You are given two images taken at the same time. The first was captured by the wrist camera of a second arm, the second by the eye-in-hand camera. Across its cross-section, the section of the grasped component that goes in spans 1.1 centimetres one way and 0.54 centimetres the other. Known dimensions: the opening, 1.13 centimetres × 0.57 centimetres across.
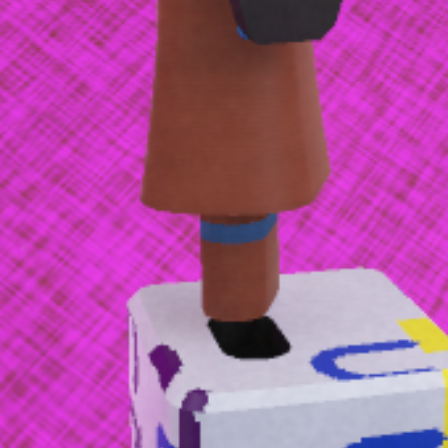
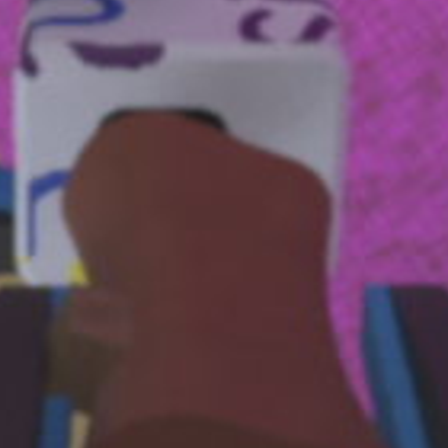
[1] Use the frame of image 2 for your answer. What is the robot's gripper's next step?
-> Swing the grasped component's rear end 2.4° to the left, pivoting on its tip. Twist it 23.1° anticlockwise, as seen from its rear end. Move the grasped component 0.0022 m to the left. Then guide it straight in.

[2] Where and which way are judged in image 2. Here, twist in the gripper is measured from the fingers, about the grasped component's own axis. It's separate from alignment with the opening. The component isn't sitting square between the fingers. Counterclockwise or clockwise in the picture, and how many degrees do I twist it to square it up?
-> Counterclockwise, 23.1°

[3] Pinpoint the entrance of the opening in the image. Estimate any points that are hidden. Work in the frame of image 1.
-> (248, 335)

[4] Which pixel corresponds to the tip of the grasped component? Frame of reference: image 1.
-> (241, 302)

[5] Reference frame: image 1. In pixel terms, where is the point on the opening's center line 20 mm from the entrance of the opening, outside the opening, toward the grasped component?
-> (245, 97)

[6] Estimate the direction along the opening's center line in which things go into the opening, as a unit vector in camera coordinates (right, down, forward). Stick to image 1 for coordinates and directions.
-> [0.02, 0.99, 0.11]

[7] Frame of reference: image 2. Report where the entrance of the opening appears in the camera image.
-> (162, 136)

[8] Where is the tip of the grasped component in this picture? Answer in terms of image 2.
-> (188, 148)

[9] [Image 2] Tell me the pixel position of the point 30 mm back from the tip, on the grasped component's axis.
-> (218, 355)

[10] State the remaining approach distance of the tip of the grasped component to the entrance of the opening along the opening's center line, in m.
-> 0.0021 m

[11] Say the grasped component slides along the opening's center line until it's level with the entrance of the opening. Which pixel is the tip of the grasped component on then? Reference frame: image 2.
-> (188, 136)

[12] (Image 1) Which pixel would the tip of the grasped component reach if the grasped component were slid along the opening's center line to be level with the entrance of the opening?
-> (241, 326)
